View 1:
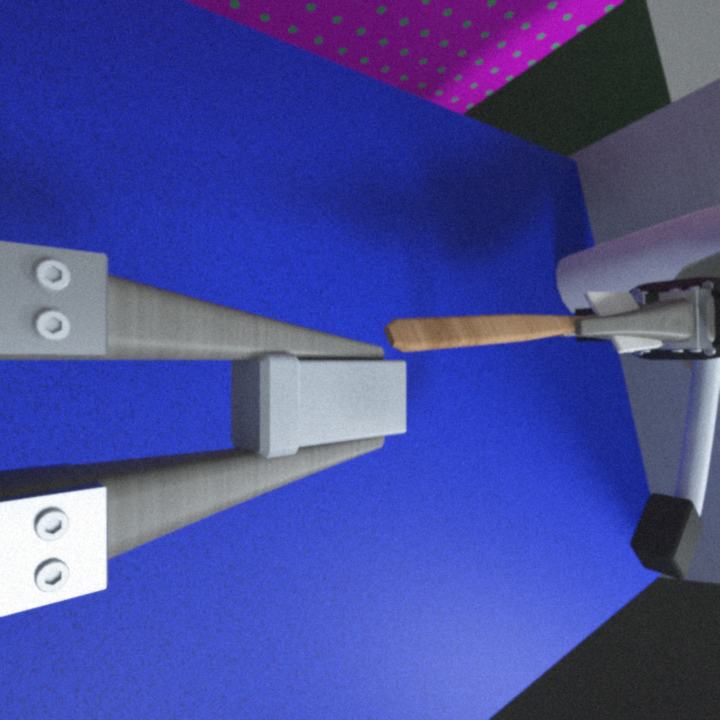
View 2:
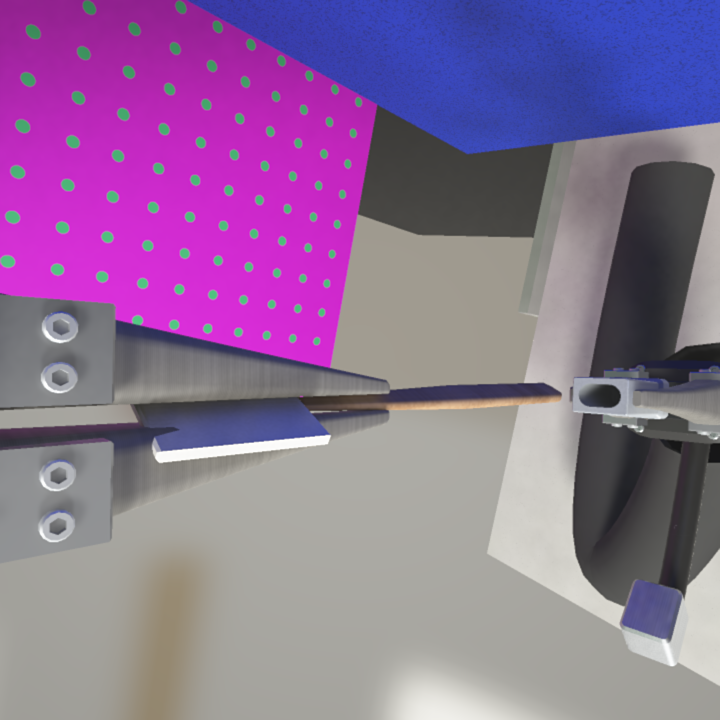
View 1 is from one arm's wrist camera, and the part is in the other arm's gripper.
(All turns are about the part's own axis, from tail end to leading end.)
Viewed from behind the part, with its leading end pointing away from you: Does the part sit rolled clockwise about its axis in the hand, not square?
Yes
